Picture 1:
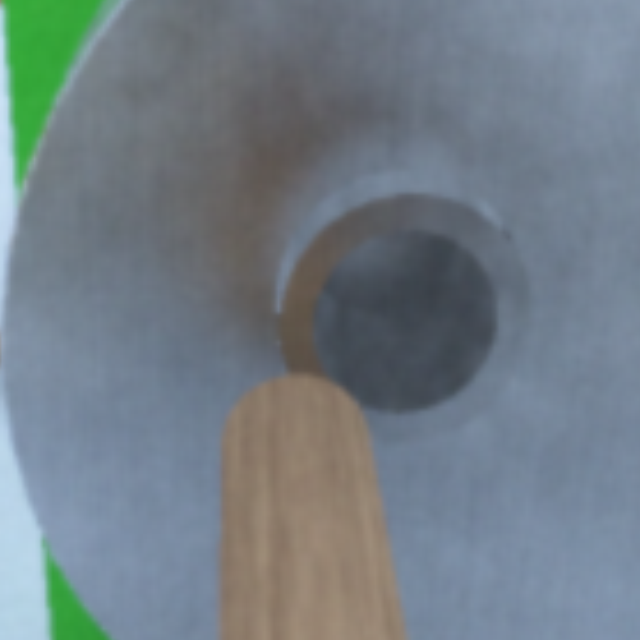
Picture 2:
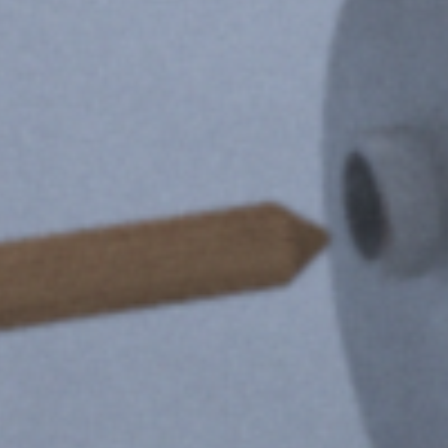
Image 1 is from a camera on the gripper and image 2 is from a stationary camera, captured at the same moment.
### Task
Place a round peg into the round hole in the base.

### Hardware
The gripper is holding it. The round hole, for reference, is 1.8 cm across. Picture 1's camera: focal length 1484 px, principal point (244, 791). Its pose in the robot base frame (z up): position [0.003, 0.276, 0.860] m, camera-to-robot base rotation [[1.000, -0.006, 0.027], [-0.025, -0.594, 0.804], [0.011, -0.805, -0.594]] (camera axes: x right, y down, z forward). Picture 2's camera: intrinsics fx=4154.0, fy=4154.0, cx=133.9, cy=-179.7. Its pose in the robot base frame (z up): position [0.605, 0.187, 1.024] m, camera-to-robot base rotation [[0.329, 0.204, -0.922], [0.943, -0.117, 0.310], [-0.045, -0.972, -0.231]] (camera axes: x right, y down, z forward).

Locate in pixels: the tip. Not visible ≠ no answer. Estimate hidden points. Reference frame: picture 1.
(292, 412)
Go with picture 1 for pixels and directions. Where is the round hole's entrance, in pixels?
(404, 325)
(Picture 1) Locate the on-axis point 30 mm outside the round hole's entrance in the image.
(440, 451)
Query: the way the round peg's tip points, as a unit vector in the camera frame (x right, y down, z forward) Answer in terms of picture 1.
[-0.01, -0.59, 0.80]
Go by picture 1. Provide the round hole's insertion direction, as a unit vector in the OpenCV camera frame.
[-0.01, -0.59, 0.80]
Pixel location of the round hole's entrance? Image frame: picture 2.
(362, 206)
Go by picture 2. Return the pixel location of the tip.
(327, 236)
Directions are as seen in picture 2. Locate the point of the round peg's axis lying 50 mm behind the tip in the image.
(30, 282)
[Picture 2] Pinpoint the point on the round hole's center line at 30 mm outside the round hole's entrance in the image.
(183, 233)
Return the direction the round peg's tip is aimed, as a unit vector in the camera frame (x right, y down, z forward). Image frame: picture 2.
[0.95, -0.11, 0.29]
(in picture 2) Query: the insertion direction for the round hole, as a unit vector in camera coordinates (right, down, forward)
[0.95, -0.11, 0.29]
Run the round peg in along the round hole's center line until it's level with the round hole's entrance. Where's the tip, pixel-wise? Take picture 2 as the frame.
(340, 234)
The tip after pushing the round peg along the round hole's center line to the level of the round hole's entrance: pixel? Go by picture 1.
(291, 403)
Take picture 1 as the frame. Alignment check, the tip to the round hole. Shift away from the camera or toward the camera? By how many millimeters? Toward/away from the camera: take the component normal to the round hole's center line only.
Toward, 5.5 mm
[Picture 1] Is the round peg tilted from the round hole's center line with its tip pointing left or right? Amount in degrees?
0.0 degrees
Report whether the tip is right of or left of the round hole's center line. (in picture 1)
Left
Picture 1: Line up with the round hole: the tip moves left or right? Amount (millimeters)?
Right, 12.3 mm
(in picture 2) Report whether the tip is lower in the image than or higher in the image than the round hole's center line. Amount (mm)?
Lower, 3.9 mm
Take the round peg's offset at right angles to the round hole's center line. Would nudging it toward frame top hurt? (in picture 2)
No
